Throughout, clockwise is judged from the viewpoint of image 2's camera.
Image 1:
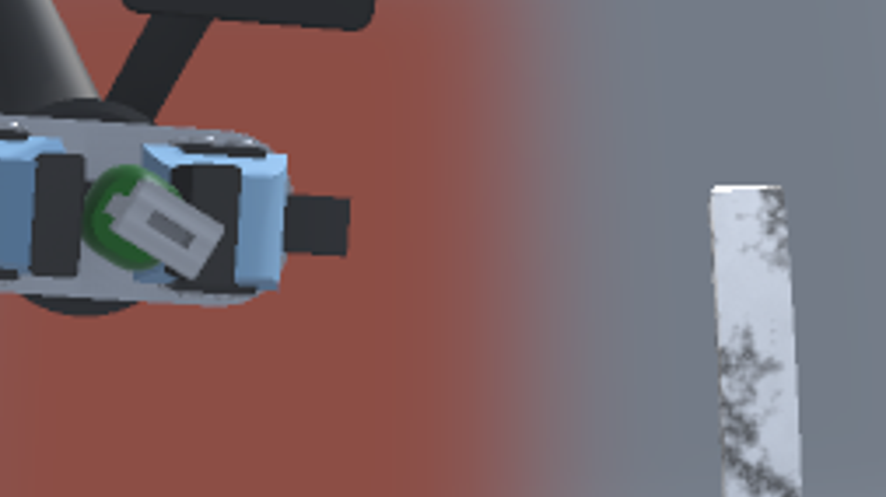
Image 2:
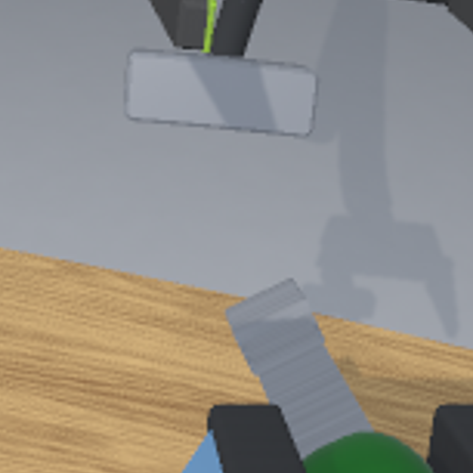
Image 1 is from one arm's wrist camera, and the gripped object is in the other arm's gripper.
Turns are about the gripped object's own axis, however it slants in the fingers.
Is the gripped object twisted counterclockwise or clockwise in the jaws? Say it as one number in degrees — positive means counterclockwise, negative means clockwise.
28.0
